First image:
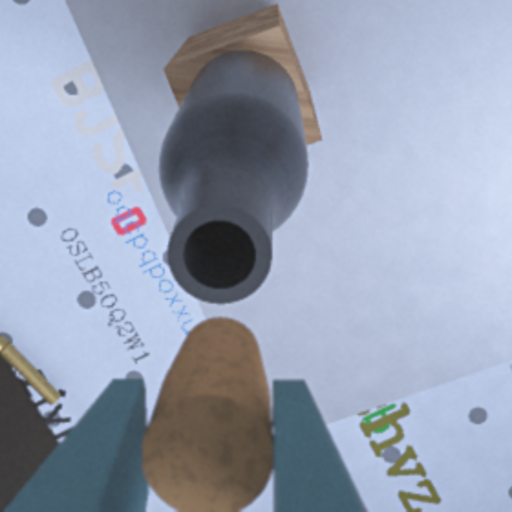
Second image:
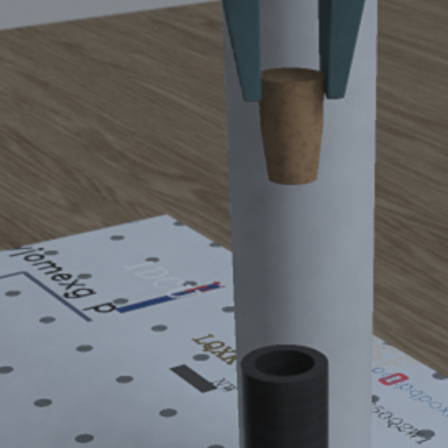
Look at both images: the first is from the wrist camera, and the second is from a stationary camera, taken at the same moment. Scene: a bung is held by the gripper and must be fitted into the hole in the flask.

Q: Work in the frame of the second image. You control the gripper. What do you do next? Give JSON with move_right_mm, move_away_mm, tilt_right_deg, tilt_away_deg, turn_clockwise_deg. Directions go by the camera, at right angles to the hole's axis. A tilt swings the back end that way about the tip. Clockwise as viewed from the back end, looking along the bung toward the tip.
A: {"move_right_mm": -2.6, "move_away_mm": -4.5, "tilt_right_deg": 0, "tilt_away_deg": -3, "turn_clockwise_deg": 0}
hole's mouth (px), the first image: [219, 255]
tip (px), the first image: [220, 354]
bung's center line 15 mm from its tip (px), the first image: [213, 413]
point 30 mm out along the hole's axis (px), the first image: [207, 330]
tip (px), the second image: [292, 178]
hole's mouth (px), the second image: [284, 362]
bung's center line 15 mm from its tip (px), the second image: [291, 113]
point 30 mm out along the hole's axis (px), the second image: [282, 245]
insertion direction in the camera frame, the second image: [-0.02, 0.89, 0.45]
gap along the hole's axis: 44.5 mm
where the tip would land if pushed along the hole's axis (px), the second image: [295, 354]
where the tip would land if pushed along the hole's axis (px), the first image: [234, 234]
